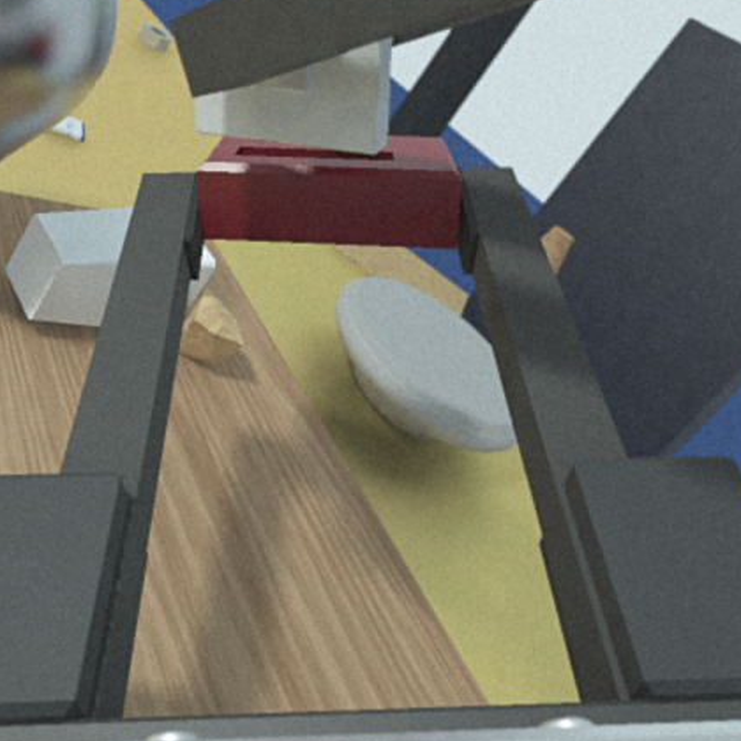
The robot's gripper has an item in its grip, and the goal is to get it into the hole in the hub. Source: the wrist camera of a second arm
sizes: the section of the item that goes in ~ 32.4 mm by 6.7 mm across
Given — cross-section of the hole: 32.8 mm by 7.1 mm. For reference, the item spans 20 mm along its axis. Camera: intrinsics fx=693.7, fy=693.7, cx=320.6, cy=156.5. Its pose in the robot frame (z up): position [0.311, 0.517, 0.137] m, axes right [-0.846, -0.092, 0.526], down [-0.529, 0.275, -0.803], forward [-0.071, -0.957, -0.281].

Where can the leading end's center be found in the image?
(288, 138)

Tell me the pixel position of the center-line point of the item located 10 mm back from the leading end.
(289, 79)

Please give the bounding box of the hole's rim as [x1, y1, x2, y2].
[234, 146, 394, 161]

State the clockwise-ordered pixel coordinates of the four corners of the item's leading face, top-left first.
(194, 132), (213, 124), (388, 145), (375, 155)

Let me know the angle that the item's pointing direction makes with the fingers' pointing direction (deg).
69 degrees

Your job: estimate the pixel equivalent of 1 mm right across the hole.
4.8

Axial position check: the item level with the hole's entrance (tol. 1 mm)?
no

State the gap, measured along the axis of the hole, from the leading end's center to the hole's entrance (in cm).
1.0 cm

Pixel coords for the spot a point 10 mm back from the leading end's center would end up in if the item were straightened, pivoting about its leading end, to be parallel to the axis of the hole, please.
(289, 79)

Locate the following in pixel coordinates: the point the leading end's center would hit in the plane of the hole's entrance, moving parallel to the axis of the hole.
(288, 196)

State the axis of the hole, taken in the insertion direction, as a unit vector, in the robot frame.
[-0.51, 0.00, -0.86]

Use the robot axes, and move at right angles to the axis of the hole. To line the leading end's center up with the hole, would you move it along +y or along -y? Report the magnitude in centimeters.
-y, 2.8 cm

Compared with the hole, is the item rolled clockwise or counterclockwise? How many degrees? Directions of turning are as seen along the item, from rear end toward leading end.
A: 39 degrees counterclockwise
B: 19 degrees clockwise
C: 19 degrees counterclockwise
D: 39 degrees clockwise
B

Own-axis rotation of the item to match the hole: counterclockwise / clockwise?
counterclockwise

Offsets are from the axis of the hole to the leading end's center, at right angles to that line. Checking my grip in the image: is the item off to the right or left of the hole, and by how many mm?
Left, 5 mm

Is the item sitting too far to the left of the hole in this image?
Yes

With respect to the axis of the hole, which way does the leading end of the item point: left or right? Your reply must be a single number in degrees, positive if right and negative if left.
0

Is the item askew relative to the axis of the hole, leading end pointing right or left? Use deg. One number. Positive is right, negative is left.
0

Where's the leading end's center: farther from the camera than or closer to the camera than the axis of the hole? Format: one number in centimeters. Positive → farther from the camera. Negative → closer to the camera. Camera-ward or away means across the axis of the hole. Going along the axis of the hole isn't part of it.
-2.7

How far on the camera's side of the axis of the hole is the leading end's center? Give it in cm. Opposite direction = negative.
+2.7

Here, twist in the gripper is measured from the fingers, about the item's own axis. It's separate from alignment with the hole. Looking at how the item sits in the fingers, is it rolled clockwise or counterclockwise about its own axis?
counterclockwise

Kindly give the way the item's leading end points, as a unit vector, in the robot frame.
[-0.51, 0.00, -0.86]
